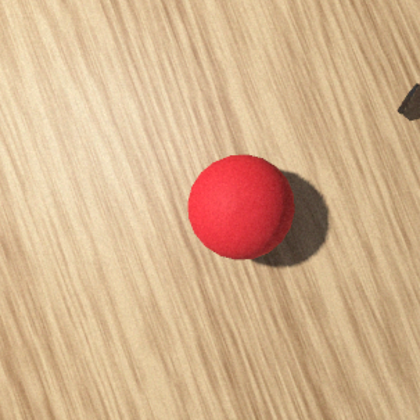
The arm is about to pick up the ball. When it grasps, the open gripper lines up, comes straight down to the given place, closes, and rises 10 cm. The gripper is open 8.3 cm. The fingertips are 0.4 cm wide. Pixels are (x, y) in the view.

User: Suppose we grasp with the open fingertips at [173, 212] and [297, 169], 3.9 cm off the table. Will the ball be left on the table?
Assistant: No
